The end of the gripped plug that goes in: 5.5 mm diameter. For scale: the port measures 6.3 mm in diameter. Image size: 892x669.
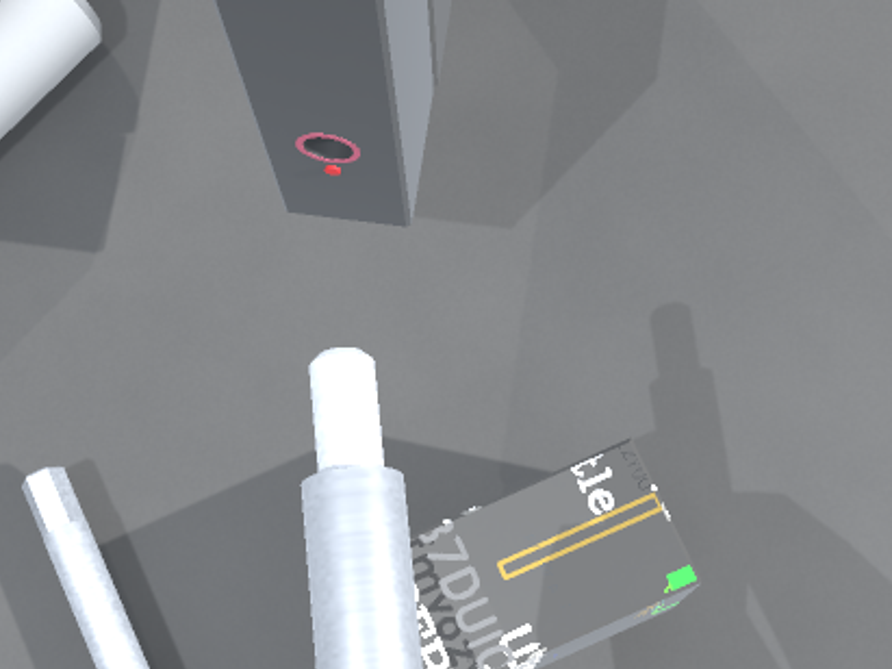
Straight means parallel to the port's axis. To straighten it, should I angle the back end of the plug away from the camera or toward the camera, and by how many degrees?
Away from the camera, 5 degrees
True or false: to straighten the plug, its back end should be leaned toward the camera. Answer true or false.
false
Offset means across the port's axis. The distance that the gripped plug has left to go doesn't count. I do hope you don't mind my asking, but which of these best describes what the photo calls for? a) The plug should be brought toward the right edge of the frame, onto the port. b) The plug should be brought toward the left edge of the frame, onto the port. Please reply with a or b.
b
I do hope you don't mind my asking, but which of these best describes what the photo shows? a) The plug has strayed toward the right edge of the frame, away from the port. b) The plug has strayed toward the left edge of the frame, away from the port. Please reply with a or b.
a
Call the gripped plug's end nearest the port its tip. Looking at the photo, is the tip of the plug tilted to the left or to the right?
To the left.
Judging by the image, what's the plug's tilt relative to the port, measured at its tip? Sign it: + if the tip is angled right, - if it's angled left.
-14°
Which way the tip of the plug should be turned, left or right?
It should be turned to the right.
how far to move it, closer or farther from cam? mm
farther, 47.4 mm
